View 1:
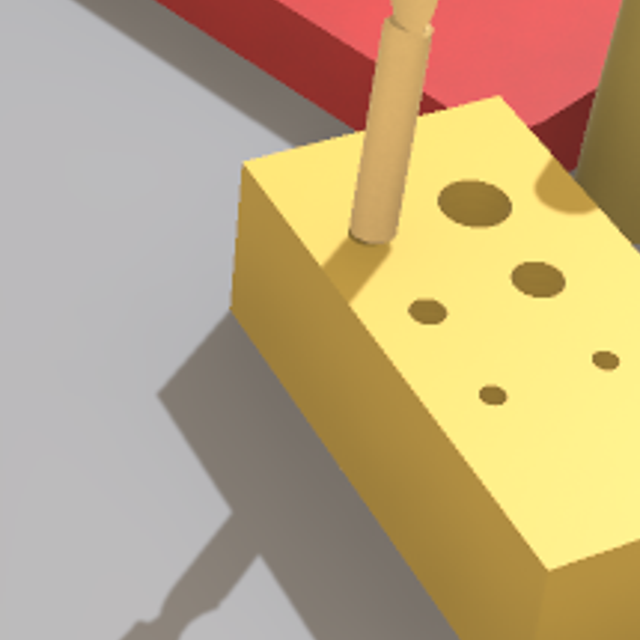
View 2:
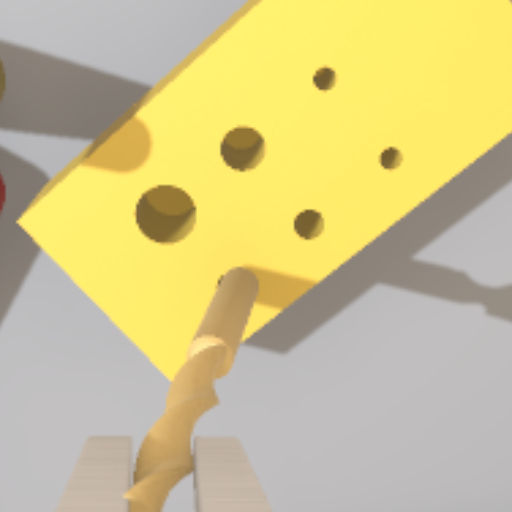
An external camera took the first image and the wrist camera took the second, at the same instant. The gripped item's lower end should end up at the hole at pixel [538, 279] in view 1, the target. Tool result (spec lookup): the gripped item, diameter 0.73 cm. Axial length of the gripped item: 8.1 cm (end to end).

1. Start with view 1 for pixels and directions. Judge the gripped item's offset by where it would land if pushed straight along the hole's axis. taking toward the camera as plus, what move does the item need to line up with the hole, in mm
+2.8 mm
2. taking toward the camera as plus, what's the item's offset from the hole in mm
-2.8 mm
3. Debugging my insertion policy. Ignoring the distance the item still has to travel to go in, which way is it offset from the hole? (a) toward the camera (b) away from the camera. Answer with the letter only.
b
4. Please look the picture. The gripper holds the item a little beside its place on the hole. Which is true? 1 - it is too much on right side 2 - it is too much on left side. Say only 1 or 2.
2
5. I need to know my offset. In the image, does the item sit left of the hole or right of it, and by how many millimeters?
Left of it, 25.6 mm
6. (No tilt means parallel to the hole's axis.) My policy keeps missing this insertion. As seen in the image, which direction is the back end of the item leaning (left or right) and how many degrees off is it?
Right, 2 degrees
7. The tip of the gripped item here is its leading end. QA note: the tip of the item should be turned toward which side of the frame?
Right
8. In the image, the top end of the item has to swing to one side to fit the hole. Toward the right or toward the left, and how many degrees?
Toward the left, 2°
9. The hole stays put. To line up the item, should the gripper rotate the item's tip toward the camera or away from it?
Rotate the tip 8° away from the camera.
